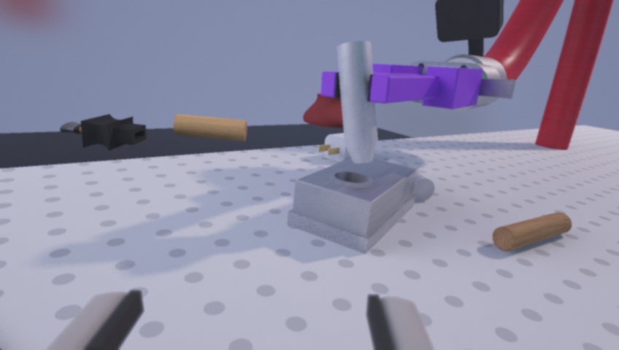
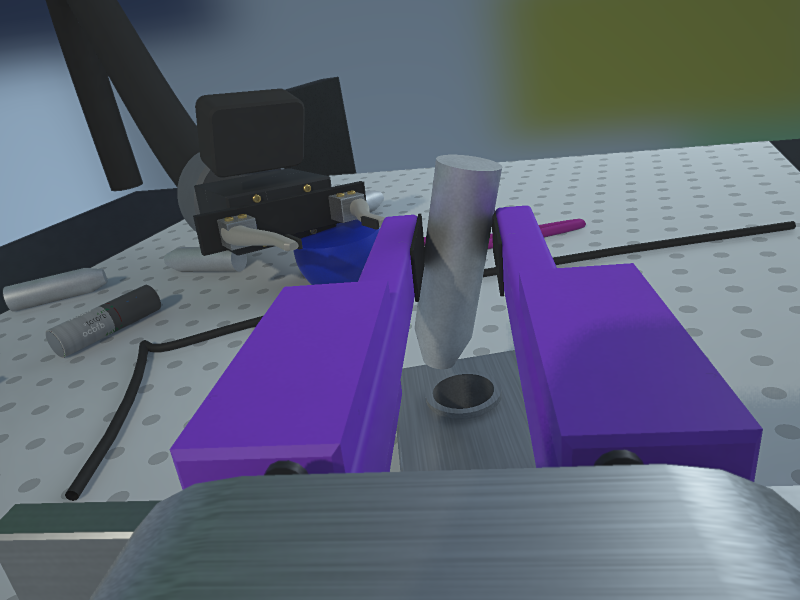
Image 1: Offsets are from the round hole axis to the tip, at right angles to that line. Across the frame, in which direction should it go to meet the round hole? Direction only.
left

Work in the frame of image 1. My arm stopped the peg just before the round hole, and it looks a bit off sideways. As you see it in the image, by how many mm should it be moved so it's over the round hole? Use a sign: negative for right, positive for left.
+5.1 mm

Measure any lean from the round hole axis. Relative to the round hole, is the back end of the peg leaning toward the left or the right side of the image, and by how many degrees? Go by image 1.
Toward the left side, 12 degrees

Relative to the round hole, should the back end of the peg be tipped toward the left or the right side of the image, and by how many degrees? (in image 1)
Toward the right side, 12 degrees

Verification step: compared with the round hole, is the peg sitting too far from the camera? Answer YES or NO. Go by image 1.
NO

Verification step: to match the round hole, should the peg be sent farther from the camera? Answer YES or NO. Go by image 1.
YES

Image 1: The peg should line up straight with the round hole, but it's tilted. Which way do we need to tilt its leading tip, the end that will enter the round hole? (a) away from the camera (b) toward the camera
a

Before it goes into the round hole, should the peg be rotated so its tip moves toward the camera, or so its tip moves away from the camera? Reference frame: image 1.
It should be rotated so its tip moves away from the camera.
